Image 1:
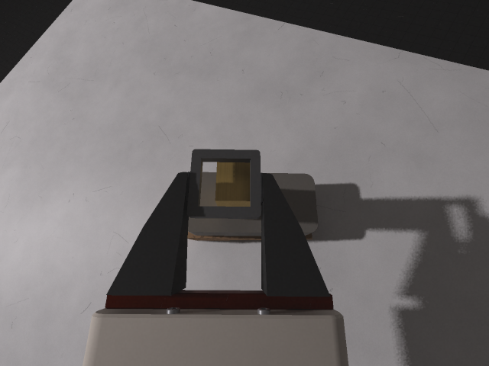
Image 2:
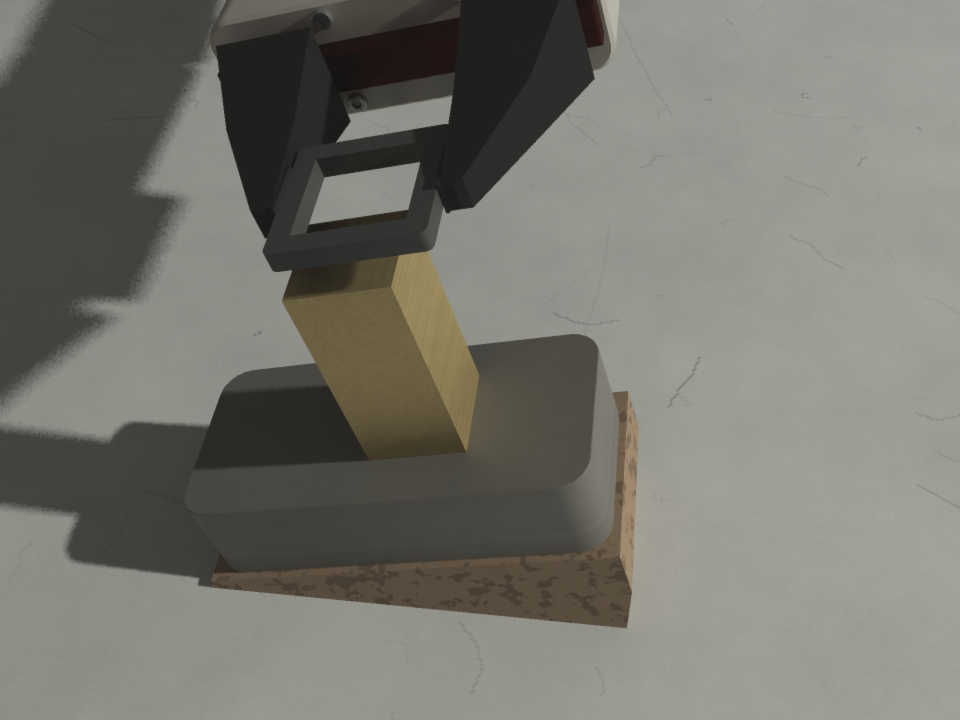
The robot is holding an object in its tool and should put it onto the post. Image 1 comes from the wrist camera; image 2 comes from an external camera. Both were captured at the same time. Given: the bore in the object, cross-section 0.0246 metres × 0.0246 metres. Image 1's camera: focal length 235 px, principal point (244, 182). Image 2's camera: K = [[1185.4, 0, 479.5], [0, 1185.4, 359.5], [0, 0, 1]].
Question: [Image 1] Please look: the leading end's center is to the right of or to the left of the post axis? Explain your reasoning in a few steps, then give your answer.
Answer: Leading end at (225, 184), post at (238, 179)
Gap along the axis ≈ 7.4 mm
Pushed straight on, it lands at (226, 188)
Its miss has a component of 12.4 px to the left
Scale that way ≈ 1.86 px/mm
Offset = 12.4 / 1.86 = 6.7 mm
Answer: Left

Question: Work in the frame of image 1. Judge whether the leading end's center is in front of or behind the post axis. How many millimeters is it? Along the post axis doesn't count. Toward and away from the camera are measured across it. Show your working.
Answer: Image 1: leading end at (225, 184), post at (238, 179)
Image 2: leading end at (367, 206), post at (347, 254)
Let g be the gap along the axis, d the offset away from image 1's camera, and s the offset to the right in image 1
s ≈ -6.7 mm
In image 1 it looks -2.4 mm out along the axis: 0.33 g + 0.94 d + 0.08 s = -2.4
In image 2 it looks 7.1 mm out along the axis: 0.81 g - 0.55 d + 0.21 s = 7.1
Solving: g = 7.4 mm, d = -4.6 mm
Answer: In front, 4.6 mm

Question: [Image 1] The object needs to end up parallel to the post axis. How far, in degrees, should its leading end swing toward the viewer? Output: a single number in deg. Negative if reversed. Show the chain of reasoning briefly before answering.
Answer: If it were straight, the object would be seen about 18° from end-on
It's seen about 18° from end-on
Its tail end leans 18 - 18 = 0°
Answer: 0
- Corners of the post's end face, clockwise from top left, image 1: (217, 159), (259, 159), (260, 201), (215, 200)
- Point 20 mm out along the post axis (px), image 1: (237, 165)
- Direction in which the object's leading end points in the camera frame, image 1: [-0.02, 0.31, 0.95]
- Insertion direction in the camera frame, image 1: [-0.02, 0.31, 0.95]
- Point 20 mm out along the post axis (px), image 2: (311, 178)
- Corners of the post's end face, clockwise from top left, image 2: (307, 224), (410, 209), (391, 286), (281, 301)
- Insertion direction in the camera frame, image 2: [0.28, 0.68, 0.68]
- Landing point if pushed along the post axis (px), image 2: (379, 233)
